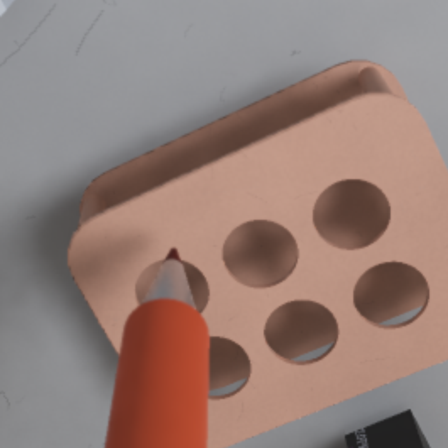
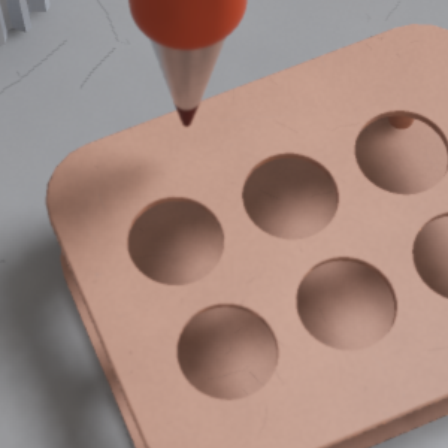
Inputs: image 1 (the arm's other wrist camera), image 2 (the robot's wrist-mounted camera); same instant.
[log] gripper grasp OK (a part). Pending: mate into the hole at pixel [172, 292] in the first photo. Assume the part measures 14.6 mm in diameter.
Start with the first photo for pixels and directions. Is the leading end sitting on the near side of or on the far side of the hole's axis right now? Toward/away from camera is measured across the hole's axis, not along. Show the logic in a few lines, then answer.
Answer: The first photo: leading end at [173, 250], hole at [172, 292]
The second photo: leading end at [186, 122], hole at [175, 240]
Let g be the gap along the axis, d the offset away from the first photo's camera, and s the offset to the right in the first photo
s ≈ -0.1 mm
In the first photo it looks -8.1 mm out along the axis: 0.48 g + 0.88 d = -8.1
In the second photo it looks 18.2 mm out along the axis: 0.43 g - 0.9 d - 0.06 s = 18.2
Solving: g = 10.8 mm, d = -15.1 mm
Final answer: Near side

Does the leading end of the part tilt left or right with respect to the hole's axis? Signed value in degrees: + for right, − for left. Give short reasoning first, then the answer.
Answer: Leading end at [173, 250]
50 mm back along its center line: [159, 414]
If it were straight, that would be at [166, 401]
The difference has a component of 6.9 px left
At about 6.72 px/mm, that's 6.9 / 6.72 = 1.0 mm
Its rear end leans asin(1.0 / 50) = 1° that way, so its leading end points right
Final answer: 1

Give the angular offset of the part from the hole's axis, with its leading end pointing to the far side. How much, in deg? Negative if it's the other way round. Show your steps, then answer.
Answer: If it were straight, the part would be seen about 26° from end-on
It's seen about 29° from end-on
Its rear end leans 29 - 26 = 3° to the far side, so its leading end points to the near side
Final answer: -3
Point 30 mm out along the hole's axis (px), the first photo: [168, 372]
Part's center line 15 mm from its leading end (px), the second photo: [187, 66]
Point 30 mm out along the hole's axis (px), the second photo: [179, 140]
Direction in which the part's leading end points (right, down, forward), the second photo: [0.06, 0.25, 0.97]
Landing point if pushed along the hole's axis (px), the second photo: [184, 158]
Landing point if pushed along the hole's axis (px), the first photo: [174, 227]
